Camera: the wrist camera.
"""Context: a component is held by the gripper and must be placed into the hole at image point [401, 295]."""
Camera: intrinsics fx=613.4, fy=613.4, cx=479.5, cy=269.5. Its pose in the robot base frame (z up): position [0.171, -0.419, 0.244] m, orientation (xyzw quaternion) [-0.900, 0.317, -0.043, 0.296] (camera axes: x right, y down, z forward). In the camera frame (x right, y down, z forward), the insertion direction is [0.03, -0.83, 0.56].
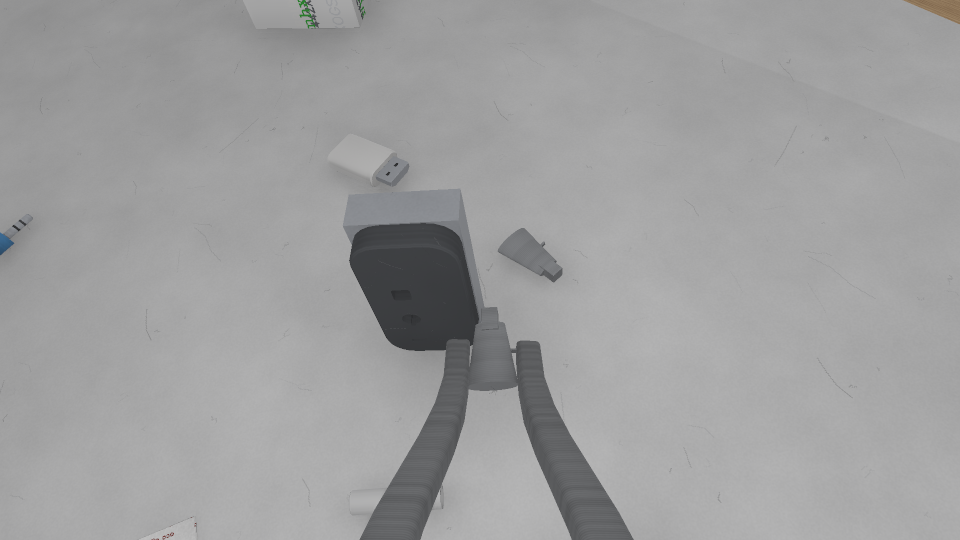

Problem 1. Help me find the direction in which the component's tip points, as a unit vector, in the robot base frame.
[0.58, 0.81, 0.00]
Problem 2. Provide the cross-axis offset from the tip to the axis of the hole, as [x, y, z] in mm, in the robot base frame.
[-20.9, 16.6, 11.1]
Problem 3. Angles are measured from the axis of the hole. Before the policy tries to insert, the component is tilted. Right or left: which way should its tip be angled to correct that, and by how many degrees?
Right, 3 degrees
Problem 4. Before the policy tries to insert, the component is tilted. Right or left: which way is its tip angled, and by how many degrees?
Left, 3 degrees
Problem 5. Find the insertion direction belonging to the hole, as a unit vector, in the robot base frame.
[0.62, 0.78, 0.00]
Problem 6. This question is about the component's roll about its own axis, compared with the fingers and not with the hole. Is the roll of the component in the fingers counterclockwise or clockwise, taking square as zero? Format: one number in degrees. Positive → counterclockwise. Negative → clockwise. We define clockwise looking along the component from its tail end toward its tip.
7
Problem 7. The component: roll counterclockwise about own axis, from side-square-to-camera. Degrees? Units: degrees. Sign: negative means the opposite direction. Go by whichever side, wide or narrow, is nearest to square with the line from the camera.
4
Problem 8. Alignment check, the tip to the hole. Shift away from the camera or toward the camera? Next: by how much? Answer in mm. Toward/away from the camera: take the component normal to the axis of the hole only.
5.9 mm toward
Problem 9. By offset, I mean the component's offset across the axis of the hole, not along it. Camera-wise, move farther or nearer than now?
Nearer
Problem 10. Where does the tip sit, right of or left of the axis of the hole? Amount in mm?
28.3 mm right
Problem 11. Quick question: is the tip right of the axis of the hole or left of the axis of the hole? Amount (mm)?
28.3 mm right
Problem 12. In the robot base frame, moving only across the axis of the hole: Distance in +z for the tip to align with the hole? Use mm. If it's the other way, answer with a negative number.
11.1
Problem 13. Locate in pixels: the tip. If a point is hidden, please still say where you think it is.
[489, 311]
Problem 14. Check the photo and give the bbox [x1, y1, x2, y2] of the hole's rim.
[390, 289, 412, 300]
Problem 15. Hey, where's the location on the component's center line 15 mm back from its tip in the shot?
[491, 352]
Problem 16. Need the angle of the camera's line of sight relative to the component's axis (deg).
60
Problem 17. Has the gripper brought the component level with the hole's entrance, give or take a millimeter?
Yes
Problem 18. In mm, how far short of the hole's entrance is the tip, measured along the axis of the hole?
0.3 mm
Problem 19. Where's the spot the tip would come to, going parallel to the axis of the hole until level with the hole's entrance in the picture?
[489, 310]
